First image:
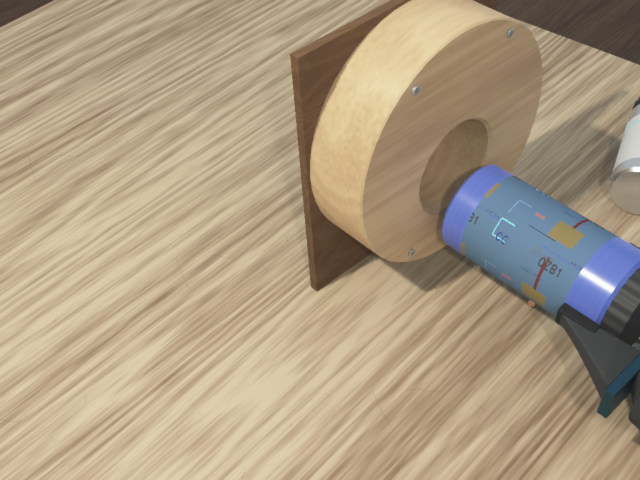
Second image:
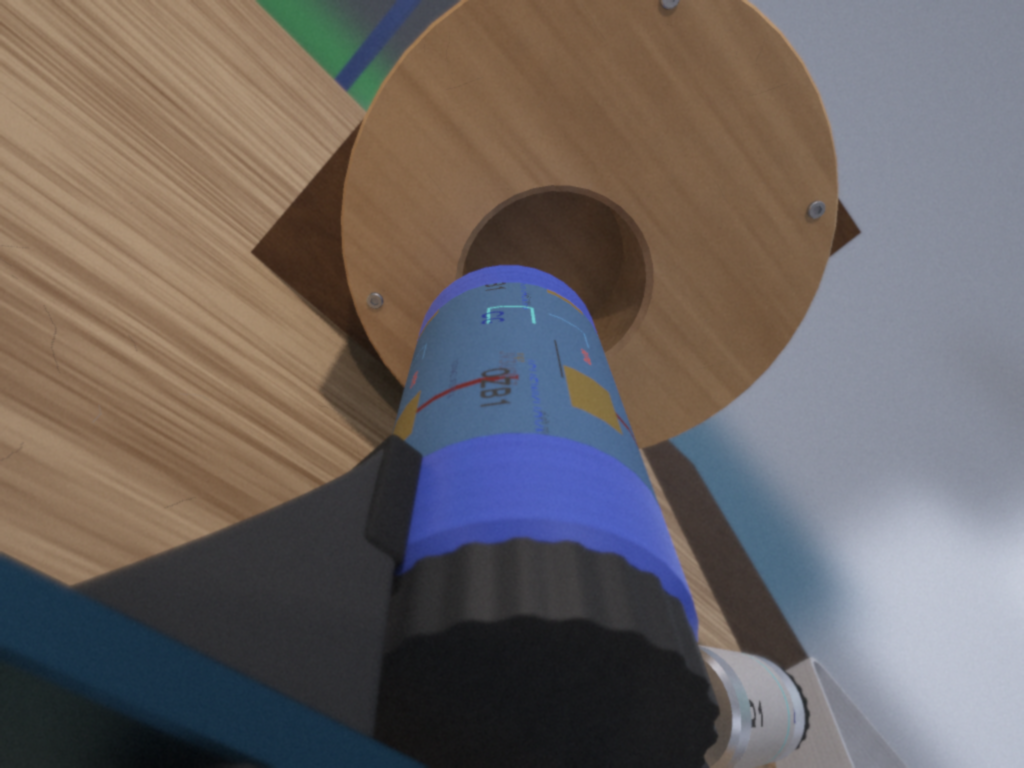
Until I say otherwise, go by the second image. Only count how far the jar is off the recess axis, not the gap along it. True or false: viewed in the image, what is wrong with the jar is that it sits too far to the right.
False
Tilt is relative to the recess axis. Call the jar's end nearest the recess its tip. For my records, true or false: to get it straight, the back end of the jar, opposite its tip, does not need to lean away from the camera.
True
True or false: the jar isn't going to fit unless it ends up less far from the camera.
True
